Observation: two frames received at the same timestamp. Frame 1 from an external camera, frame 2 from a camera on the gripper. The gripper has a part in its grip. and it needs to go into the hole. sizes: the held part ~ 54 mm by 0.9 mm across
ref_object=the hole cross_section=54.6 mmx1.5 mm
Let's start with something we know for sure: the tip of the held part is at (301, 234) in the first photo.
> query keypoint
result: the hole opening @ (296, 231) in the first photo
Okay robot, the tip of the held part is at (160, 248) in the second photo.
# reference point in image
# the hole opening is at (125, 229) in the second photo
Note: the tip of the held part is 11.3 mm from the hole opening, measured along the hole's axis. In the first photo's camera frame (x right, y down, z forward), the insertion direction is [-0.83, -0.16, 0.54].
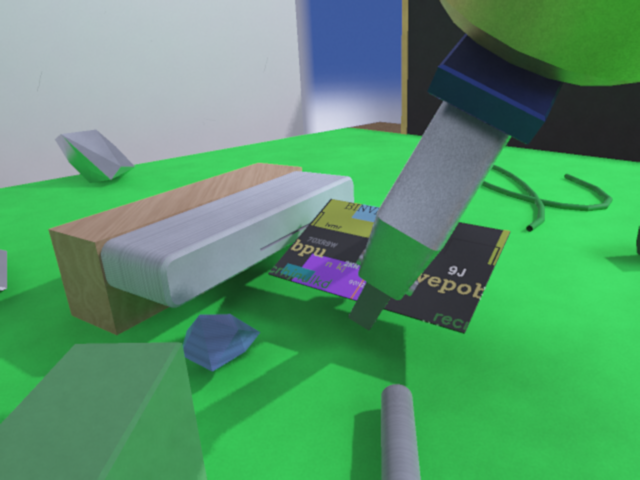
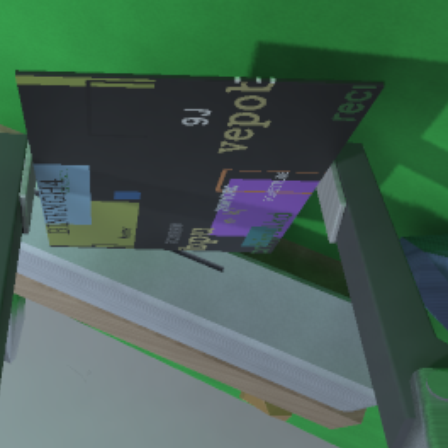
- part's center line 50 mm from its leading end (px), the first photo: (400, 257)
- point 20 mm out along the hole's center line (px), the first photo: (330, 237)
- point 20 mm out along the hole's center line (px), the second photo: (126, 206)
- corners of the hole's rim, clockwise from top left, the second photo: (34, 189), (221, 266), (219, 271), (32, 194)
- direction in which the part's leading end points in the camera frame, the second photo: [-0.01, 0.33, 0.94]
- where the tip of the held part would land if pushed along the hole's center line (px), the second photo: (158, 259)
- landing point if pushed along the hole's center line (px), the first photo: (282, 230)
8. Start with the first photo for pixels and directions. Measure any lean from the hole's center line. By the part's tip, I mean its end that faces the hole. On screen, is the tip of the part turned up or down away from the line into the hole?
up
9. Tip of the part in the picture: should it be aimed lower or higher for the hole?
lower
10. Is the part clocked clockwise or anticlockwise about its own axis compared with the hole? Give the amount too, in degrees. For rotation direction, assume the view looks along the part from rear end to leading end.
anticlockwise, 22°
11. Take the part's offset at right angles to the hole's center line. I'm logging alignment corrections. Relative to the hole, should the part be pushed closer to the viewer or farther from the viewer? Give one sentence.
It should be pushed farther from the viewer.
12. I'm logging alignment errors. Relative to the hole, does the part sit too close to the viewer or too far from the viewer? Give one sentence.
It sits too close to the viewer.
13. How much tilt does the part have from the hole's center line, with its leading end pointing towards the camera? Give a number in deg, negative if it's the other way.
1
